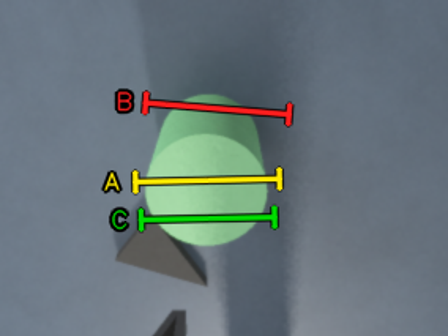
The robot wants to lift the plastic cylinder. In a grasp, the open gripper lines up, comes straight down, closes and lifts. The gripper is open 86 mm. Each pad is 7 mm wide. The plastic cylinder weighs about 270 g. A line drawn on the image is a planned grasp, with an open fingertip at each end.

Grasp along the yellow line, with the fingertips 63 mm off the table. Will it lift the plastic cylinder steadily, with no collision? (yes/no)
yes
